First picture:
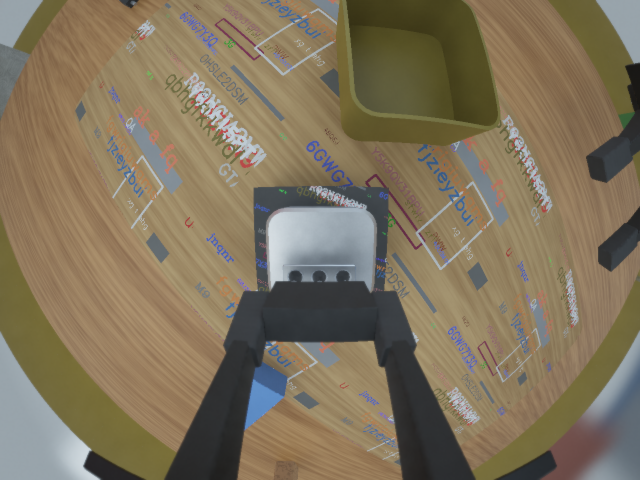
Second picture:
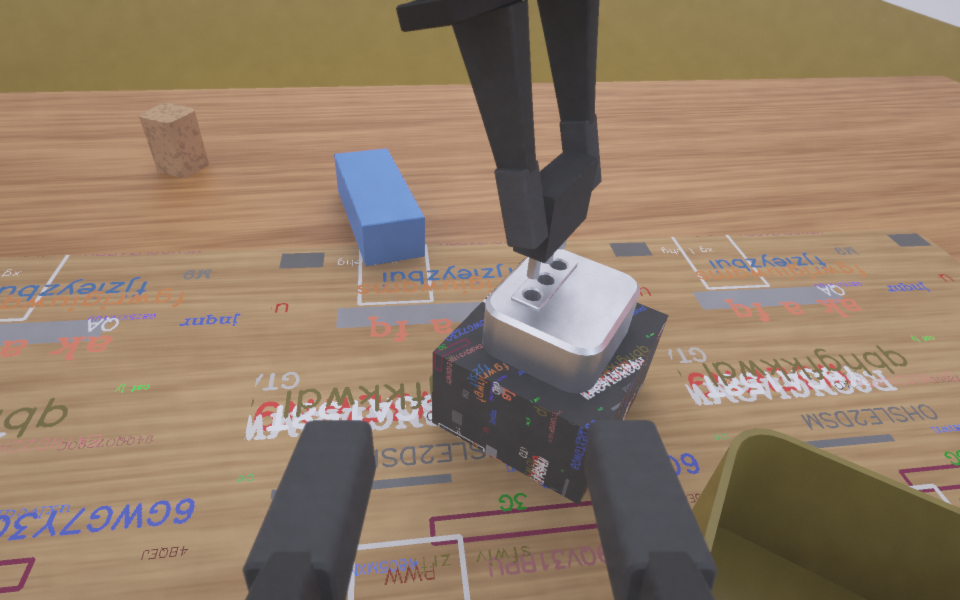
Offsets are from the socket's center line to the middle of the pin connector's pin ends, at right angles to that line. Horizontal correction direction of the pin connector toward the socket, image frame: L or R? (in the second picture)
R

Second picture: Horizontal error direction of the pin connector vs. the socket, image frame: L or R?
L
